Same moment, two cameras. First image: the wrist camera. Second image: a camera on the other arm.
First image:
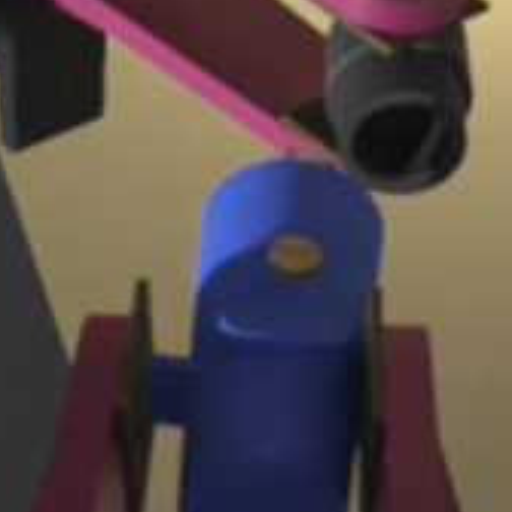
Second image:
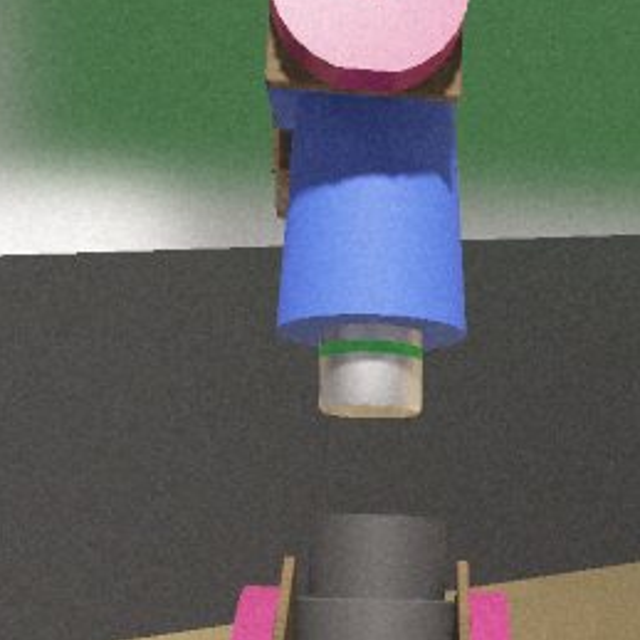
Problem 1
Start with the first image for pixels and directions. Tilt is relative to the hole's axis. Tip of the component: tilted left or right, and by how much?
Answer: Right by 2°
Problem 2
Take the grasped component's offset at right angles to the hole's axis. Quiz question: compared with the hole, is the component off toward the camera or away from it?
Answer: Toward it
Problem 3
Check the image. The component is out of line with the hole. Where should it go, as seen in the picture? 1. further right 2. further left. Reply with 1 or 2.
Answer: 1
